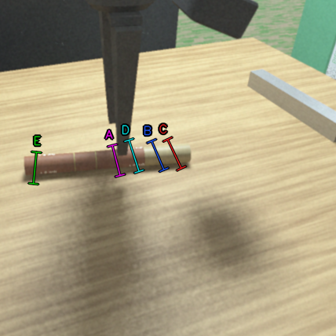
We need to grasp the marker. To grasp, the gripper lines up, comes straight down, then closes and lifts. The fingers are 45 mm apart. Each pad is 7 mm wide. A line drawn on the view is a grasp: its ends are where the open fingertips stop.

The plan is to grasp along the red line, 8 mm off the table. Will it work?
Yes.
